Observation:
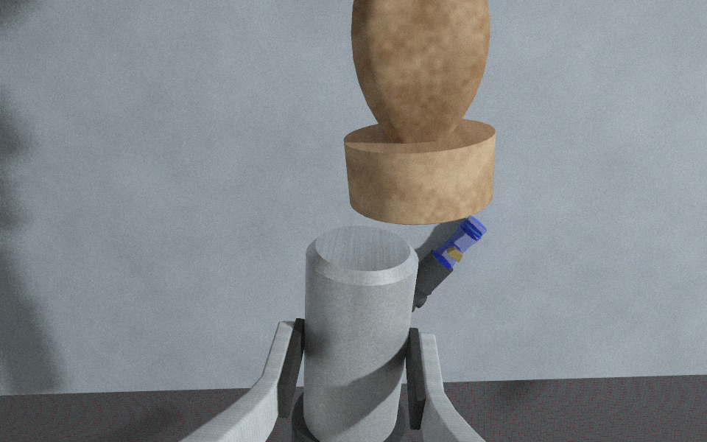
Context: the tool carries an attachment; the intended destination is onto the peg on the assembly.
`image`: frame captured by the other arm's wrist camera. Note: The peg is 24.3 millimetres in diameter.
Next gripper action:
Swing the attachment's rear end 9 degrees to the right, pivoting on its leading end. Move the attachment 0.0106 m to the left and 0.0020 m toward the viewer. Then push it straight on.

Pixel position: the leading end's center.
(419, 196)

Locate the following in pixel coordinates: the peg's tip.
(362, 246)

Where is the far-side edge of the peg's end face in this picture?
(367, 226)

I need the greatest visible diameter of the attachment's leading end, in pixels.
143 px

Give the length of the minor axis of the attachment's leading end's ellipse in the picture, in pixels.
51 px

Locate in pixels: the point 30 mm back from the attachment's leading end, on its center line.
(414, 37)

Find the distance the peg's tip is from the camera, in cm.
9.3 cm

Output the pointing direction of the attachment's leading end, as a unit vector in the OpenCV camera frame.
[0.09, 0.91, 0.40]

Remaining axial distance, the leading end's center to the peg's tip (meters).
0.0119 m

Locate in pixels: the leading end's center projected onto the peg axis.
(366, 194)

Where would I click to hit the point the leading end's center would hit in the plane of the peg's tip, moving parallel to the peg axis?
(412, 247)
